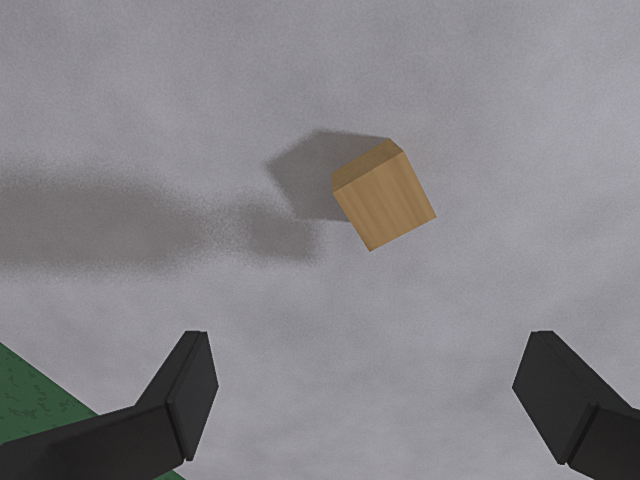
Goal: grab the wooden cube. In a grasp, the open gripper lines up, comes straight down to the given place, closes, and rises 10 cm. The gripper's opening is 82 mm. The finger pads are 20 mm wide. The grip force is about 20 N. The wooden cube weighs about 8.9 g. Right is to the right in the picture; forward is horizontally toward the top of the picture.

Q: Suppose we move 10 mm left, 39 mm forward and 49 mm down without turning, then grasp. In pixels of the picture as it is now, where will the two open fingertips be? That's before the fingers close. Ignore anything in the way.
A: [212, 170] and [445, 168]

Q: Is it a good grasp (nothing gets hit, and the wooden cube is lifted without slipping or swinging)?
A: Yes

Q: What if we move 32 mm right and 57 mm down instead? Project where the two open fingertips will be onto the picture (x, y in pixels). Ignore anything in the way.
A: [329, 258] and [524, 257]

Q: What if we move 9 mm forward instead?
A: [208, 334] and [529, 334]

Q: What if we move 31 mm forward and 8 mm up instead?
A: [181, 277] and [580, 275]

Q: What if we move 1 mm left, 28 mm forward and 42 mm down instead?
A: [235, 206] and [472, 204]
